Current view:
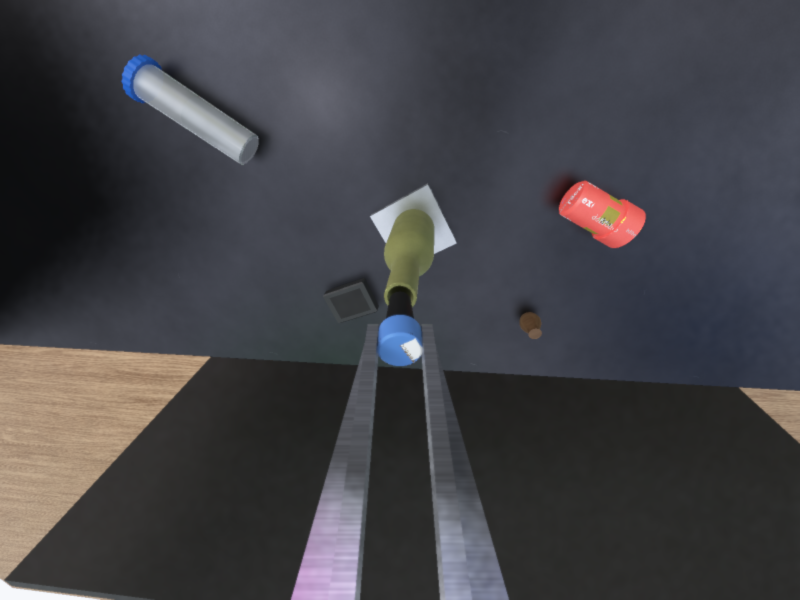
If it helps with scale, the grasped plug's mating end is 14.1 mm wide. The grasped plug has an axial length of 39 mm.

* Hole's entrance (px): [400, 297]
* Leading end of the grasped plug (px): [399, 300]
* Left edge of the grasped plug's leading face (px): [389, 299]
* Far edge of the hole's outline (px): [398, 308]
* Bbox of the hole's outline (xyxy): [387, 285, 413, 308]
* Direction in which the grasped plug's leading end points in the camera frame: [0.00, -0.57, 0.82]
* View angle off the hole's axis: 30°
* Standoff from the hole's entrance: 8.7 mm
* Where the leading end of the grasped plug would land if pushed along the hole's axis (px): [401, 293]
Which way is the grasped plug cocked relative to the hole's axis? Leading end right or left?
Left
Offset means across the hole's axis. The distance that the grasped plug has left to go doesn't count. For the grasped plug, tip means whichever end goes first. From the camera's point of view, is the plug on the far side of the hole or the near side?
The near side
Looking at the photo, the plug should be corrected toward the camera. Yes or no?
No
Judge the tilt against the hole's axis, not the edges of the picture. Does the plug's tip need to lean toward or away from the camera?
It needs to lean away from the camera.
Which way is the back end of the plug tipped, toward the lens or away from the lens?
Away from the lens
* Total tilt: 7°
